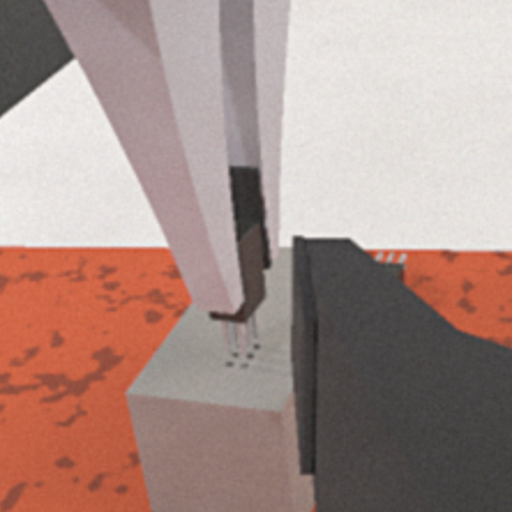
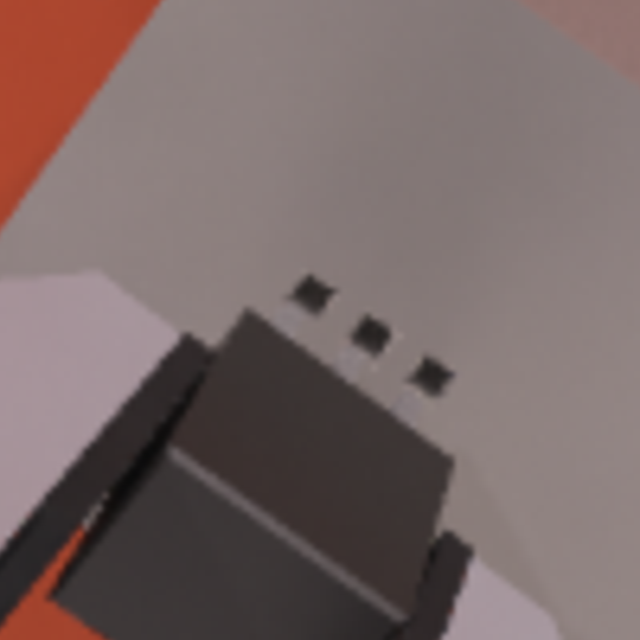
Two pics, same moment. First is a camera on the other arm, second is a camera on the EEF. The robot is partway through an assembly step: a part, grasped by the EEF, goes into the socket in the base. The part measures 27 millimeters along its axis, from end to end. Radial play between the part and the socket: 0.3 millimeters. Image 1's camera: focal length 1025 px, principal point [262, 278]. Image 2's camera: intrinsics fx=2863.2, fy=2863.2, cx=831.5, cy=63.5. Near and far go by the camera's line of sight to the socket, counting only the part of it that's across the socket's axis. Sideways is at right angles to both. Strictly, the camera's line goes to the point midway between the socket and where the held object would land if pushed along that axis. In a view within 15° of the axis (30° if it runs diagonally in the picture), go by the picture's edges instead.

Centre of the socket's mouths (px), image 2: [350, 366]
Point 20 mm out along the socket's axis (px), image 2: [273, 500]
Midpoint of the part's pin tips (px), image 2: [327, 386]
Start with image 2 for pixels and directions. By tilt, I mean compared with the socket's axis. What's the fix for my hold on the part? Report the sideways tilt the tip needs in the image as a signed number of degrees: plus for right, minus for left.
2.2°
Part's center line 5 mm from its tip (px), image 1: [240, 324]
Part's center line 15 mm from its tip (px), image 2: [276, 500]
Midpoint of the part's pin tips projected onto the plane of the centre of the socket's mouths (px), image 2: [337, 369]
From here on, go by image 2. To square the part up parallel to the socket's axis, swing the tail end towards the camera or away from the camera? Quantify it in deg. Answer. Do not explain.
1.2° towards
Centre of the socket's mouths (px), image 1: [242, 354]
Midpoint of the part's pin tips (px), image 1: [242, 344]
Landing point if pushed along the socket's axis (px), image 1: [244, 356]
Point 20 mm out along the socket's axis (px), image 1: [230, 273]
